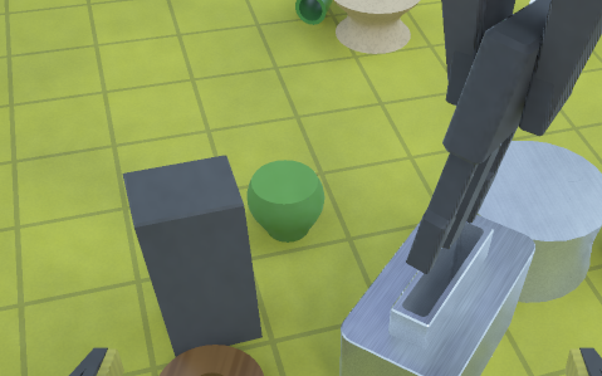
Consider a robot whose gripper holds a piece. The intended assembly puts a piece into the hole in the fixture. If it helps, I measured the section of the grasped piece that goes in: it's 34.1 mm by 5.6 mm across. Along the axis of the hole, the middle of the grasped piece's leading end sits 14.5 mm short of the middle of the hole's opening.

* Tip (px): [442, 239]
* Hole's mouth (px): [444, 266]
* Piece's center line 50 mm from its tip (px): [537, 22]
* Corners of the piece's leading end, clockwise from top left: [456, 207], [475, 218], [427, 275], [404, 262]
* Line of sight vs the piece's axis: 58°
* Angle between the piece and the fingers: 16°
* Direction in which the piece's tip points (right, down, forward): [-0.27, 0.67, 0.69]
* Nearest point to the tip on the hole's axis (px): [452, 224]
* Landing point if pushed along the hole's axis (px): [435, 281]

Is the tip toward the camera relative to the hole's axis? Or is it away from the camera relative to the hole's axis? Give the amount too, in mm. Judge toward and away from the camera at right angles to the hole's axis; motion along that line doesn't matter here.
Toward, 5.4 mm

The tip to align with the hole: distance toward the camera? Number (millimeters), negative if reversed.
-5.4

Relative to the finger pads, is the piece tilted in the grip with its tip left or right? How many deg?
Left, 7°

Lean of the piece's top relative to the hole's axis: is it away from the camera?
Yes

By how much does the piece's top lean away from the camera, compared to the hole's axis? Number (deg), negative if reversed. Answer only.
11
